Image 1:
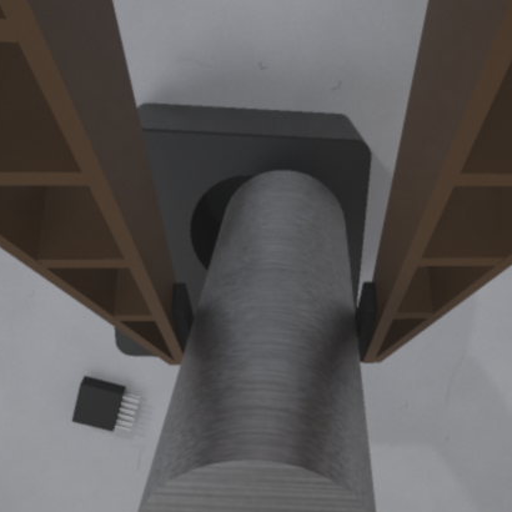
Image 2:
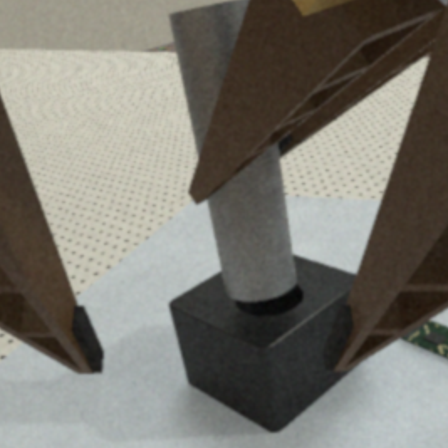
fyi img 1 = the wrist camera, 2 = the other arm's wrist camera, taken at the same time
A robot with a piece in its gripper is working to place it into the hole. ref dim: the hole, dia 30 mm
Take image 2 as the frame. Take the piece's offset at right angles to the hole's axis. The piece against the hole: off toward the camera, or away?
toward the camera
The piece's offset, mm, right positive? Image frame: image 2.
-3 mm
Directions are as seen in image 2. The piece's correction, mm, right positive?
3 mm
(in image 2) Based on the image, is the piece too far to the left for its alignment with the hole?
Yes
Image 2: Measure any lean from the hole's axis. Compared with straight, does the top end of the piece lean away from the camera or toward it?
away
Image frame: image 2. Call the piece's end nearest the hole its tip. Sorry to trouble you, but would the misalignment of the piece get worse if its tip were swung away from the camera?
No
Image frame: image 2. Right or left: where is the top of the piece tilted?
left
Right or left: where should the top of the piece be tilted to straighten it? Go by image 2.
right
